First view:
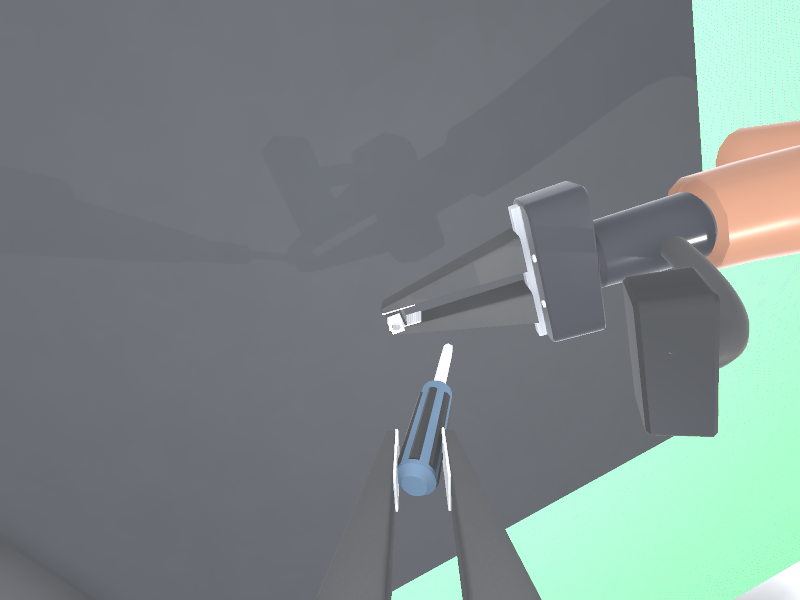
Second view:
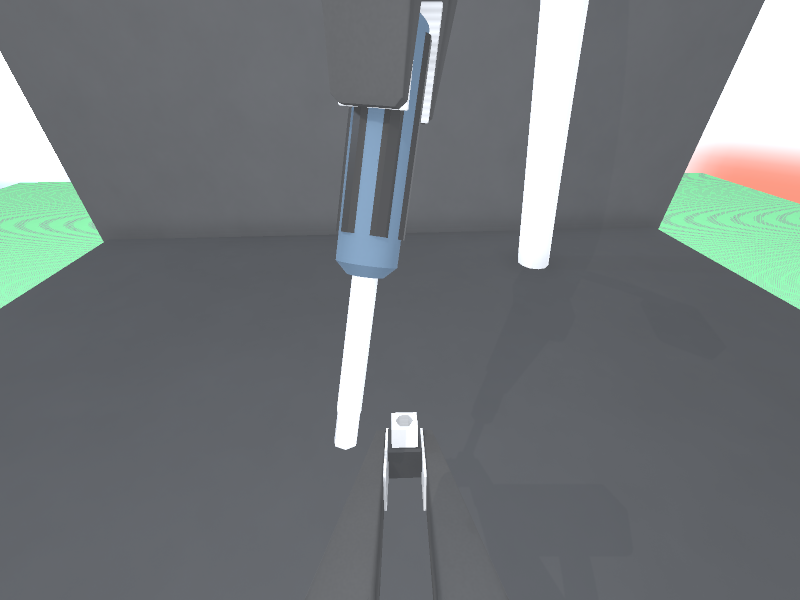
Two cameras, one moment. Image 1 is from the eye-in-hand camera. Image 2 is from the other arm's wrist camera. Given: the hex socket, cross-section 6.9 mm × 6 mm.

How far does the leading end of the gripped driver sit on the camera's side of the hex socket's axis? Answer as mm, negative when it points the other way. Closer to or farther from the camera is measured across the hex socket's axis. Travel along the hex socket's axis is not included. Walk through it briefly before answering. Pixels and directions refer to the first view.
The first view: tip at (448, 347), hex socket at (396, 326)
The second view: tip at (345, 443), hex socket at (404, 420)
Let g be the gap along the axis, d the offset away from the first view's camera, and s the offset to the right in the first view
s ≈ 32.9 mm
In the first view it looks 14.2 mm out along the axis: 0.48 g + 0.87 d - 0.13 s = 14.2
In the second view it looks -5.9 mm out along the axis: 0.74 g + 0.13 d - 0.66 s = -5.9
Solving: g = 19.5 mm, d = 10.5 mm
Final answer: -10.5

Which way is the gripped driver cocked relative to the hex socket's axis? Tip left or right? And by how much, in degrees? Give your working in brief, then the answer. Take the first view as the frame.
Tip at (448, 347)
50 mm back along its center line: (437, 392)
If it were straight, that would be at (462, 399)
The difference has a component of 24.4 px left
At about 1.92 px/mm, that's 24.4 / 1.92 = 12.7 mm
Its back end leans asin(12.7 / 50) = 15° that way, so its tip points right
Final answer: 15° right

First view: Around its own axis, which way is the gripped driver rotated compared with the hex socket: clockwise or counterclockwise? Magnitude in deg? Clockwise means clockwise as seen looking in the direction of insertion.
19° clockwise

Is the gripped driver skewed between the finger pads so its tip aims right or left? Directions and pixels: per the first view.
Right

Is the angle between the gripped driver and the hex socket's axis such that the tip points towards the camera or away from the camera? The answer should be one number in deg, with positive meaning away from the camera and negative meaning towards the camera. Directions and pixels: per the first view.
6

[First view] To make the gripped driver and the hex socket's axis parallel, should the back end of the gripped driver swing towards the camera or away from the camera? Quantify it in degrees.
6° away

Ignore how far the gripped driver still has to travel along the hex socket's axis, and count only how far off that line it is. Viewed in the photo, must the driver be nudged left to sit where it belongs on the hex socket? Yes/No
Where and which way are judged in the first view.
Yes

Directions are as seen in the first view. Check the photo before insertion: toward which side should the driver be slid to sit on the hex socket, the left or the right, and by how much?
The left, 32.9 mm

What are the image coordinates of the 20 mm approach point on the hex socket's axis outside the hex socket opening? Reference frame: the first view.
(396, 341)

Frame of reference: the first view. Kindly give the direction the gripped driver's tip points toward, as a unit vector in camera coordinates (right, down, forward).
[0.25, -0.35, 0.91]

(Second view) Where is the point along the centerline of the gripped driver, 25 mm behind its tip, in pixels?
(355, 358)

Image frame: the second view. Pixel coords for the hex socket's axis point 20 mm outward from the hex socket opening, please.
(403, 377)

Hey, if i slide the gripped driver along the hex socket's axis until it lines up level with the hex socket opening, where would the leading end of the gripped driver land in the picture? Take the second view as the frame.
(349, 493)

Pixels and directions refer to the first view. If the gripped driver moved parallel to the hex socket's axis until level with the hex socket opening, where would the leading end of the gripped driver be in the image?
(444, 332)

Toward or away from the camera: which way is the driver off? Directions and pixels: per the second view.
Toward the camera

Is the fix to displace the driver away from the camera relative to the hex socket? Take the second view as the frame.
Yes
